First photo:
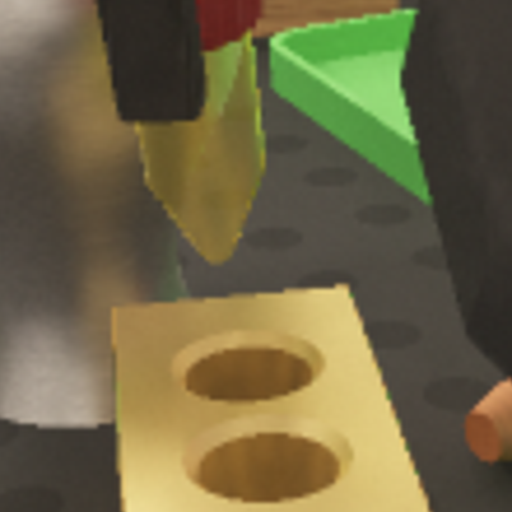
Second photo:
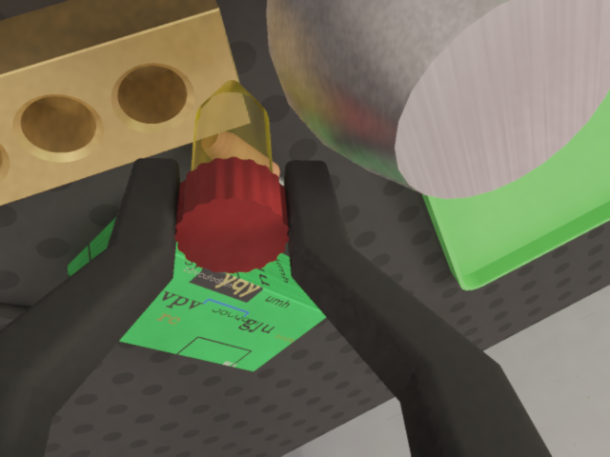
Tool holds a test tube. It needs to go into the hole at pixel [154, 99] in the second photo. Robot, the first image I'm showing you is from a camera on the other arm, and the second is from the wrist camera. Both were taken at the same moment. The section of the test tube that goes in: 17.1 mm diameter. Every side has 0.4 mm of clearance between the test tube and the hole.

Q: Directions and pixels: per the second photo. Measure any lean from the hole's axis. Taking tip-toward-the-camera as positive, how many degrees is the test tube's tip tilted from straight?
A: -4 degrees
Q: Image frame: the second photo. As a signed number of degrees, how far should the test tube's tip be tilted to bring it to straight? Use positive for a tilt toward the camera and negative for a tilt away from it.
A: +4°
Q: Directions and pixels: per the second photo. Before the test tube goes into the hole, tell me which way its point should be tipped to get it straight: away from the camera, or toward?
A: Toward
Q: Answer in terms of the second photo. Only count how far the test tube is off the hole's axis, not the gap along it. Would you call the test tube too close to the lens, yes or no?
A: Yes
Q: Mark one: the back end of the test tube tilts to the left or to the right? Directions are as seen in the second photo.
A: left
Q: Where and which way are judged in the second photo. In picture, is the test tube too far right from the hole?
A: Yes
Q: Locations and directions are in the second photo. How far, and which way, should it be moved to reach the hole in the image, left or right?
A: 20 mm left
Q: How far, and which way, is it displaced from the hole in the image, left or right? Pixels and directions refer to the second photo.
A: 20 mm right
